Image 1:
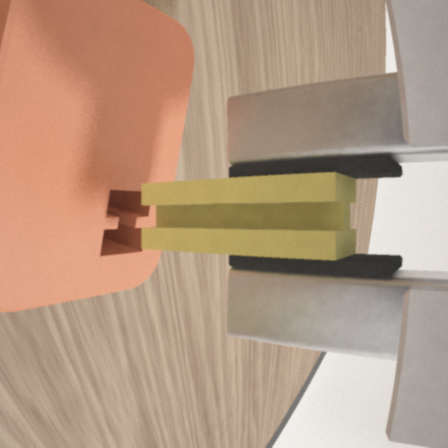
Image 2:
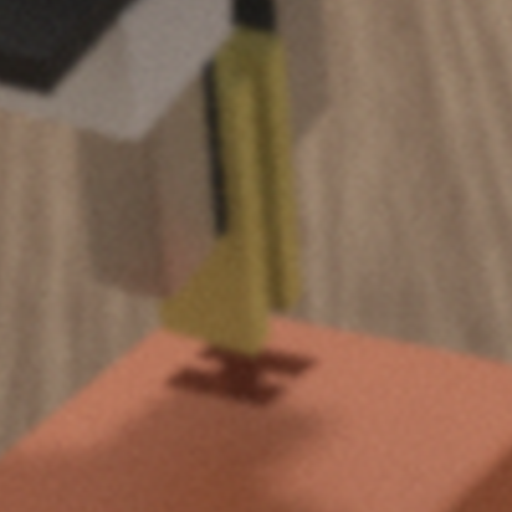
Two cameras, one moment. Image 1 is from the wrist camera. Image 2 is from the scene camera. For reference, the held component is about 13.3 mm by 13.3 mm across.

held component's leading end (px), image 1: (162, 216)
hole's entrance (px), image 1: (127, 222)
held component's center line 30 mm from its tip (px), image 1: (293, 216)
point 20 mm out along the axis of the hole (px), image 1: (199, 244)
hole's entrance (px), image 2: (240, 372)
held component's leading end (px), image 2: (232, 312)
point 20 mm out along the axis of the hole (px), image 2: (236, 231)
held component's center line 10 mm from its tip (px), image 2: (226, 250)
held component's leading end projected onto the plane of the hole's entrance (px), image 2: (234, 386)
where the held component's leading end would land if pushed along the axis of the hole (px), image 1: (126, 206)

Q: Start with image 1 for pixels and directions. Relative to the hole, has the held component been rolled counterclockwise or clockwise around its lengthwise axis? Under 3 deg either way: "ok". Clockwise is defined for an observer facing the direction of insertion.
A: ok

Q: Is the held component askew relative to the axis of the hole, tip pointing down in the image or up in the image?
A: down

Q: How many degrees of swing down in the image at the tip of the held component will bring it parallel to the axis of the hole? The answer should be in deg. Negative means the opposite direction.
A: -12

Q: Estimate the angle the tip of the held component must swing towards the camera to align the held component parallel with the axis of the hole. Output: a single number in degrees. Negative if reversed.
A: 6

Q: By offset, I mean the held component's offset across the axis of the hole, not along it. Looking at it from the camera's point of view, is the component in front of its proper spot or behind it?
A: front

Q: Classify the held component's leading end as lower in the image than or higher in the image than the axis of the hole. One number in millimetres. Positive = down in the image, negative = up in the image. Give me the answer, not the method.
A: -3.6

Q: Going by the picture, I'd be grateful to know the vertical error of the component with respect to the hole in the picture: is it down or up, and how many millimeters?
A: Up, 3.6 mm
